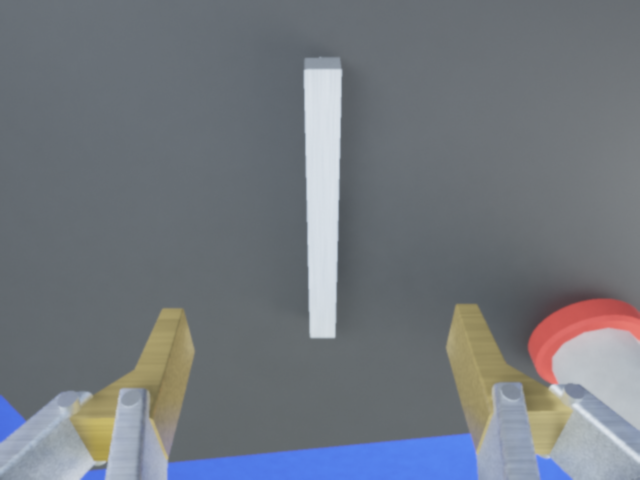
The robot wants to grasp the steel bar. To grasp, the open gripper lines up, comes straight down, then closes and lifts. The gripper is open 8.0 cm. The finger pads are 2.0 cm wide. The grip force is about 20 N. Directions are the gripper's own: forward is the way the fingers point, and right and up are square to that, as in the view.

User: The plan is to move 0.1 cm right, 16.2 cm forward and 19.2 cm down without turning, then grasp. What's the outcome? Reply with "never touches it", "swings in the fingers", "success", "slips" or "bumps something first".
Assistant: never touches it
